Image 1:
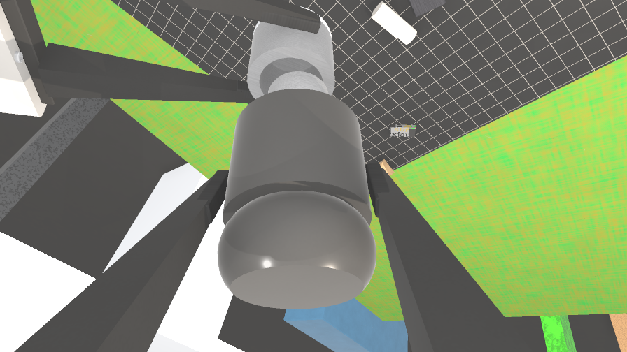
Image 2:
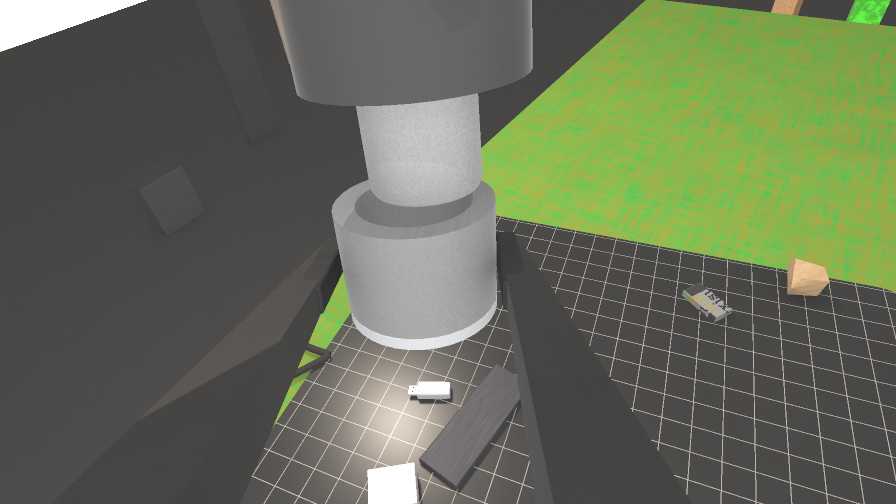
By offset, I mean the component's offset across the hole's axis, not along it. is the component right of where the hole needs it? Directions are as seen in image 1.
yes
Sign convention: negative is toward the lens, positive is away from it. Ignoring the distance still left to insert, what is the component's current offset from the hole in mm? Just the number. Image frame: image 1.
4.6
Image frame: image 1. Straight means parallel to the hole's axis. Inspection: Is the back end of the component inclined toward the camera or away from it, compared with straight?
The back end is inclined 1.5° toward the camera.
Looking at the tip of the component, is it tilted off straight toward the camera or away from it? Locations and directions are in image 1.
Away
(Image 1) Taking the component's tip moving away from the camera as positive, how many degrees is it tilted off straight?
1.5°
